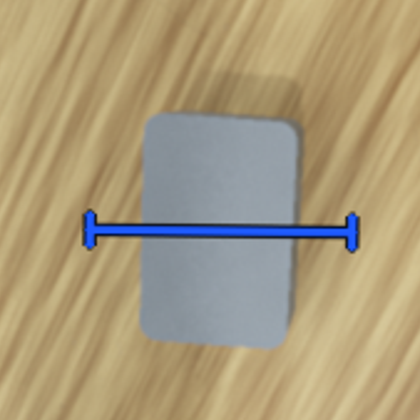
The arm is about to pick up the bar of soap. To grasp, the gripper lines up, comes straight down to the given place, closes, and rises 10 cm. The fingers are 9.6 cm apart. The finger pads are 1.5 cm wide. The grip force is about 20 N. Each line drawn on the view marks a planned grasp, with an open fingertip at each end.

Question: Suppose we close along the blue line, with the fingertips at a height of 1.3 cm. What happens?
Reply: It's held firmly, and lifts cleanly.
